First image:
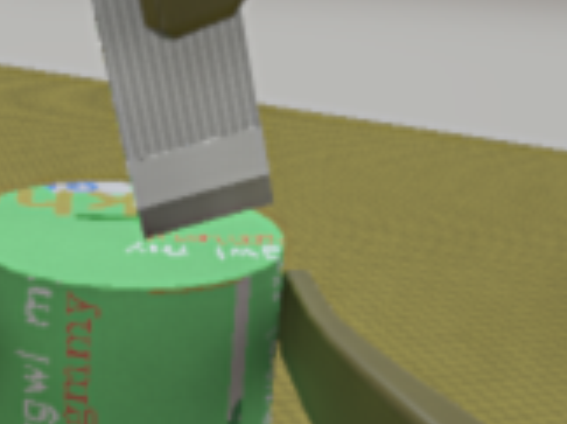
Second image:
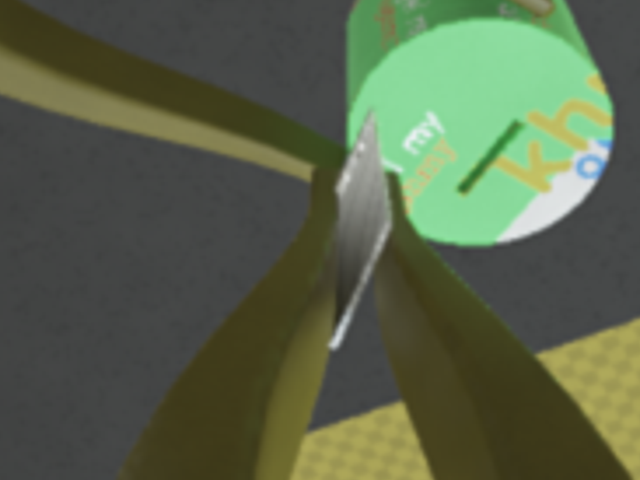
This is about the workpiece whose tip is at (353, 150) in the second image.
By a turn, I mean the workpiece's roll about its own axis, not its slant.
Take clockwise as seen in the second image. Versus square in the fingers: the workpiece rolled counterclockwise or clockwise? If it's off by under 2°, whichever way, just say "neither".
clockwise
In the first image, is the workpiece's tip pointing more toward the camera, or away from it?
away
